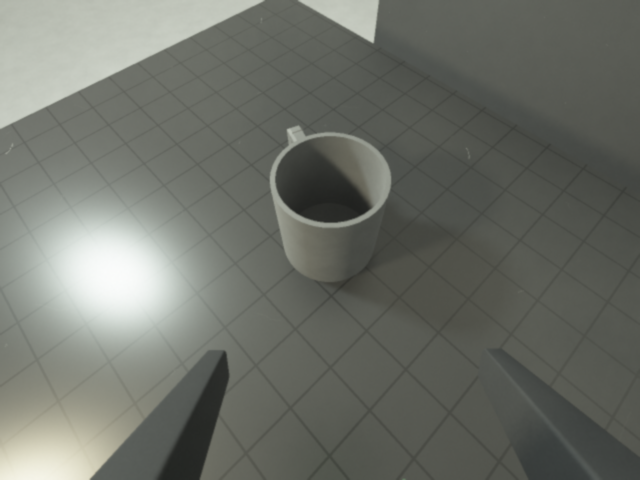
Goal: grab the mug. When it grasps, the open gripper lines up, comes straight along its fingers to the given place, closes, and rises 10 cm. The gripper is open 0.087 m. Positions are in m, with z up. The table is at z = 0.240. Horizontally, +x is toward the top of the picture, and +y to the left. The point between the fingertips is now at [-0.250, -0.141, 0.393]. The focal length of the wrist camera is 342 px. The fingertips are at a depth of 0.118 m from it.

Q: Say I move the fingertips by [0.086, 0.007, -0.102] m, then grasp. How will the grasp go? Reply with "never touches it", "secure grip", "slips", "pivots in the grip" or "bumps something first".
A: never touches it

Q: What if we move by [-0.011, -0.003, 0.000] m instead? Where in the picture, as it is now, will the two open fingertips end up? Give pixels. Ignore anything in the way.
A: [234, 399] and [498, 398]

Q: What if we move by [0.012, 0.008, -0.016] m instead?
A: [221, 339] and [437, 338]
